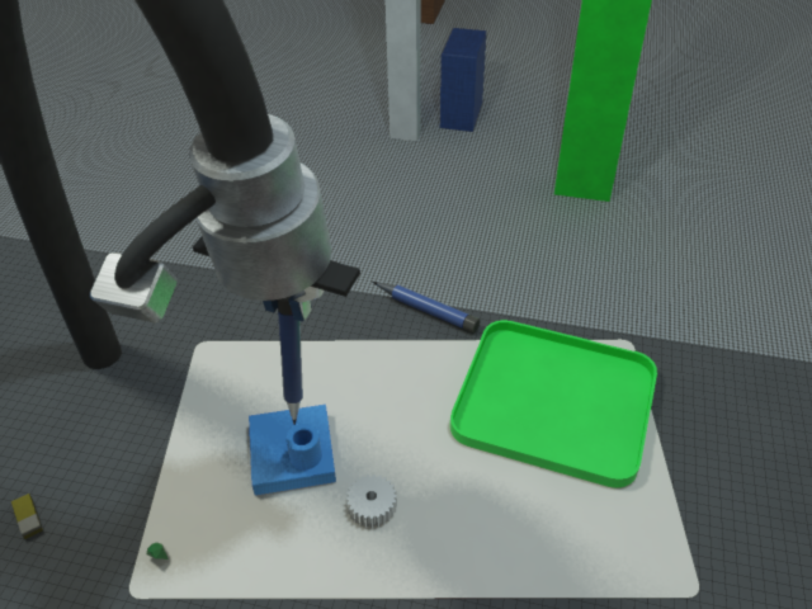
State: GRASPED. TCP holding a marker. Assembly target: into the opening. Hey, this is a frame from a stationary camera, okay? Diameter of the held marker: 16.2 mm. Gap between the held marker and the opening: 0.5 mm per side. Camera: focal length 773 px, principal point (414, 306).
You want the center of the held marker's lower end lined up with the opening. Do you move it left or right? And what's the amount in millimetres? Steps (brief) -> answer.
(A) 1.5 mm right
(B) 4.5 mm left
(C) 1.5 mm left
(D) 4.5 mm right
Leading end at (294, 424), opening at (302, 436)
Gap along the axis ≈ 26.8 mm
Pushed straight in, it lands at (298, 443)
Its miss has a component of 5.2 px left
Scale that way ≈ 1.16 px/mm
Offset = 5.2 / 1.16 = 4.5 mm
Answer: D
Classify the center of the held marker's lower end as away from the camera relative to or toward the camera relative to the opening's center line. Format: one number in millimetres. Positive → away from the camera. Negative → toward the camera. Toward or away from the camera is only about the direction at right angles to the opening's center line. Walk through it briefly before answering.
Leading end at (294, 424), opening at (302, 436)
Gap along the axis ≈ 26.8 mm
Pushed straight in, it lands at (298, 443)
Its miss has a component of 5.4 px toward the camera
Scale that way ≈ 0.93 px/mm
Offset = 5.4 / 0.93 = 5.8 mm
Answer: -5.8
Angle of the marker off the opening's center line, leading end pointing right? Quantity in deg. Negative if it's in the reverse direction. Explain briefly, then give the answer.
Leading end at (294, 424)
50 mm back along its center line: (292, 380)
If it were straight, that would be at (287, 386)
The difference has a component of 6.1 px right
At about 1.26 px/mm, that's 6.1 / 1.26 = 4.8 mm
Its tail end leans asin(4.8 / 50) = 6° that way, so its leading end points left
Answer: -6
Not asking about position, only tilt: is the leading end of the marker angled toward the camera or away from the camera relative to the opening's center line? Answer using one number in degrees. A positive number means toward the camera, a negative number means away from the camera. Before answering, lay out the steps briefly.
Leading end at (294, 424)
50 mm back along its center line: (292, 380)
If it were straight, that would be at (287, 386)
The difference has a component of 5.6 px away from the camera
At about 0.94 px/mm, that's 5.6 / 0.94 = 6.0 mm
Its tail end leans asin(6.0 / 50) = 7° that way, so its leading end points toward the camera
Answer: 7
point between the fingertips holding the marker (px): (288, 308)
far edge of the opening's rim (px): (300, 428)
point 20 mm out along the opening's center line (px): (299, 422)
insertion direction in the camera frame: [0.01, 0.71, 0.70]
